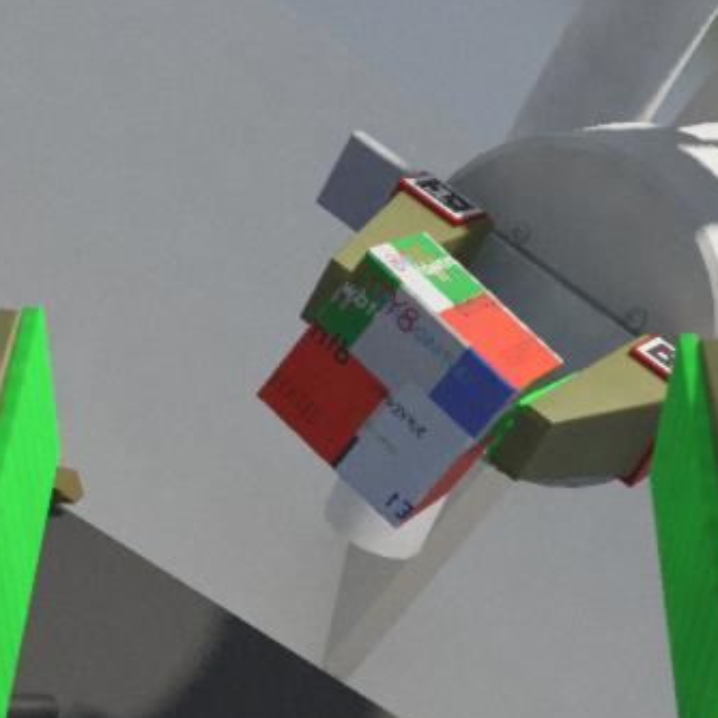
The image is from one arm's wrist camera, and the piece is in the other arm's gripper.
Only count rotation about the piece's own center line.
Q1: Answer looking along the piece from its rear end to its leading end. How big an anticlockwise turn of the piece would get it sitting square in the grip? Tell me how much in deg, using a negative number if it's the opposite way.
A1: -8

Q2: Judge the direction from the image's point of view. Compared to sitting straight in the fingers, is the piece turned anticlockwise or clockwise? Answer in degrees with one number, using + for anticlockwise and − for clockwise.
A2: -8

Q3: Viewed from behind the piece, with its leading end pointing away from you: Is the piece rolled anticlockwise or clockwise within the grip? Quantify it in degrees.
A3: 8° anticlockwise

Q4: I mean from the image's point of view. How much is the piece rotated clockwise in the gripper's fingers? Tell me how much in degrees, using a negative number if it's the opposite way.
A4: +8
